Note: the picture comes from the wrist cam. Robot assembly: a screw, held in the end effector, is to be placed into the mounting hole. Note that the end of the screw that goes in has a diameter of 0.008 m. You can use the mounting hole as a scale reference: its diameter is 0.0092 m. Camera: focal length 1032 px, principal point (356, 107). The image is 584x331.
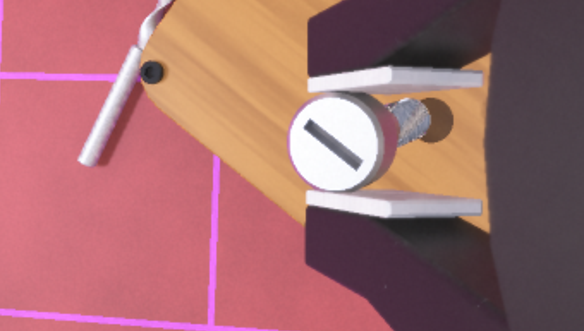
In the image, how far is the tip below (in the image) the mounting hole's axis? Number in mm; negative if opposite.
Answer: 0.1
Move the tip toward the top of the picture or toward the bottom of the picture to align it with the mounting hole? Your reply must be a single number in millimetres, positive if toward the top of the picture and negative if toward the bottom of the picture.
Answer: 0.1
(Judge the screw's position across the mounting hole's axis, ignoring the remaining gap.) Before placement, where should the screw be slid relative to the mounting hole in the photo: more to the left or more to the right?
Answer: It should be slid more to the right.
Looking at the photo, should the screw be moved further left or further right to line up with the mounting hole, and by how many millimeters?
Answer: Further right, 1.2 mm
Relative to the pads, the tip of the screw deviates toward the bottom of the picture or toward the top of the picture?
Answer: Up
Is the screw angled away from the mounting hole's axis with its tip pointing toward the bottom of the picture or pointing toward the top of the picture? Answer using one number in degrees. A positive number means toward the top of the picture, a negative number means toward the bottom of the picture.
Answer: 6
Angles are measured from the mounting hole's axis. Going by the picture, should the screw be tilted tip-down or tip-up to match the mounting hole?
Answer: tip-down
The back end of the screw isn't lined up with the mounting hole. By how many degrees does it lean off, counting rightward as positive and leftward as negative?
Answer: -6°
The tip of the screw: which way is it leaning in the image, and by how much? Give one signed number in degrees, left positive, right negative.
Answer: -6°
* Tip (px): (410, 119)
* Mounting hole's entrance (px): (431, 120)
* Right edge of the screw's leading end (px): (430, 119)
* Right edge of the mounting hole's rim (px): (453, 120)
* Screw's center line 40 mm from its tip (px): (339, 142)
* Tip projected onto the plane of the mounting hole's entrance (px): (424, 120)
